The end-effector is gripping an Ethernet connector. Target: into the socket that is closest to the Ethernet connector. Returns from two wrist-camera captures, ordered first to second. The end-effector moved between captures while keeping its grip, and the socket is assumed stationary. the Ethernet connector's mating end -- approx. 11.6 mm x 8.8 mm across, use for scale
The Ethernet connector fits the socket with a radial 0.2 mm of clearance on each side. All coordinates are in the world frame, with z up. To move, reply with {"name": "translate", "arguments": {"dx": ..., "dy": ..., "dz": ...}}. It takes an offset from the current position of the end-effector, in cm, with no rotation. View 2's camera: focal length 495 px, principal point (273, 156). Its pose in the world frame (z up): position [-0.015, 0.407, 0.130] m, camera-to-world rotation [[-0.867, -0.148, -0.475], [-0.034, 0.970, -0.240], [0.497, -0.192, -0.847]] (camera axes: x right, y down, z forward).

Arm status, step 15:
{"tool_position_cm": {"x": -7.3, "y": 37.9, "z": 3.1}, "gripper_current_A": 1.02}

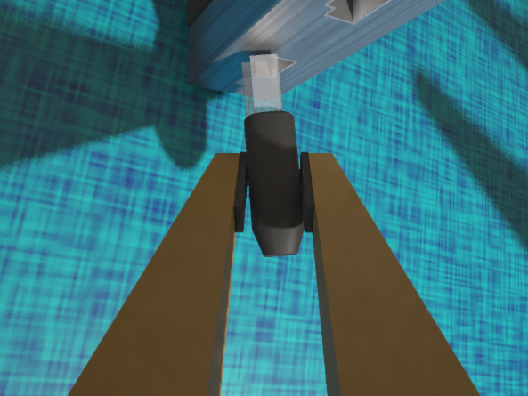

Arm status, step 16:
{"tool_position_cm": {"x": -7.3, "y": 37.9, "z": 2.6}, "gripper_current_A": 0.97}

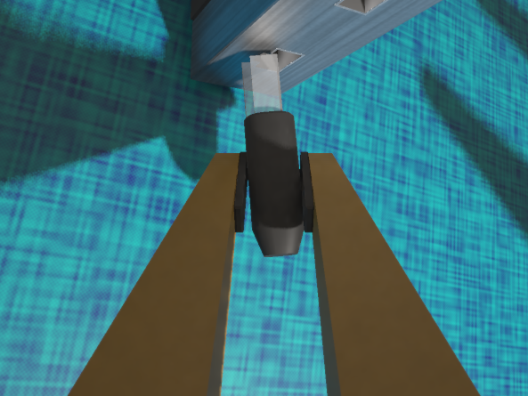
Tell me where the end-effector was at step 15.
{"x": -7.3, "y": 37.9, "z": 3.1}
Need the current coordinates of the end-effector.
{"x": -7.3, "y": 37.9, "z": 2.6}
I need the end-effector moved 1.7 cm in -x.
{"name": "translate", "arguments": {"dx": -1.7, "dy": 0.0, "dz": 0.0}}
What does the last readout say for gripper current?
0.97 A
